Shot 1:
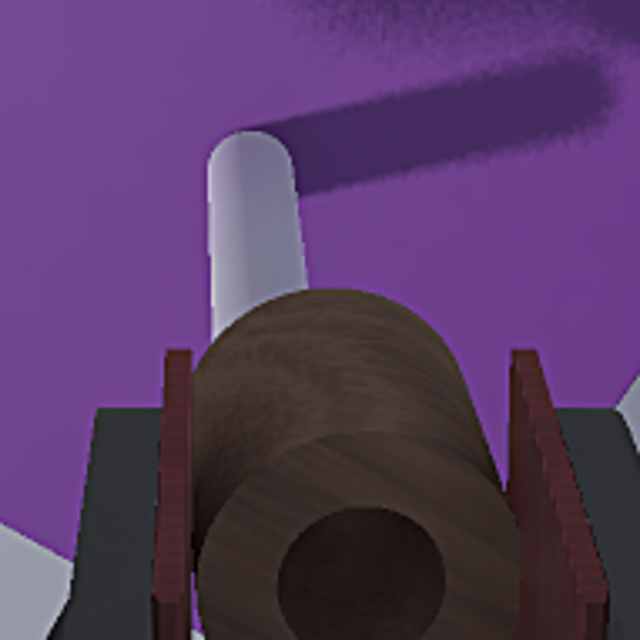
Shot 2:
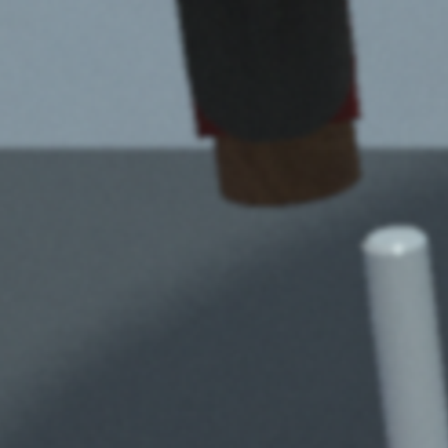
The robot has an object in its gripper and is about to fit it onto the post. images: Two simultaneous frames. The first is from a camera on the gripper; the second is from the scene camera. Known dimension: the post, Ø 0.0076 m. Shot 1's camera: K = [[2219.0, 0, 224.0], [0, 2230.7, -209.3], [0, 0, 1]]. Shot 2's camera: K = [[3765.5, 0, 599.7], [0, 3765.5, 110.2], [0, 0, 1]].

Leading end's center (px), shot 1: (325, 420)
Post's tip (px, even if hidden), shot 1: (279, 533)
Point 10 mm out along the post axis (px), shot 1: (287, 625)
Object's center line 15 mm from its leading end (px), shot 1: (356, 560)
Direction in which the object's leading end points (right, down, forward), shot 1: [-0.06, -0.21, 0.98]
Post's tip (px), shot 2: (394, 236)
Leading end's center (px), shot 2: (291, 185)
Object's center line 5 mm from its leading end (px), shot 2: (285, 145)
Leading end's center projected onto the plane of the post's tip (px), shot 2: (298, 241)
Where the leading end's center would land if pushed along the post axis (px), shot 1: (317, 364)
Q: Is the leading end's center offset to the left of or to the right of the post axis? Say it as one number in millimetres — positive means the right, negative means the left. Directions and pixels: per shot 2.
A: -11
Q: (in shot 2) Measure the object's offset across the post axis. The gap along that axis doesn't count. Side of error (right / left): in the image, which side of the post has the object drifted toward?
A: Left
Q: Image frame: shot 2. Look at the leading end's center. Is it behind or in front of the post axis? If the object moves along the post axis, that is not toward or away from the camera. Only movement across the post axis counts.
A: Behind
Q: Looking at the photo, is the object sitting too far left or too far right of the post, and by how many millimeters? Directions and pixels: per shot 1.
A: Too far right, 3 mm
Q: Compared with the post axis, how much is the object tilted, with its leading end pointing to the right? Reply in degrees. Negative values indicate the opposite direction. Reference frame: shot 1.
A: -3
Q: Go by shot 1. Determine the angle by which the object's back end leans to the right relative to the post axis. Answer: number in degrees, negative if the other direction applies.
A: 3
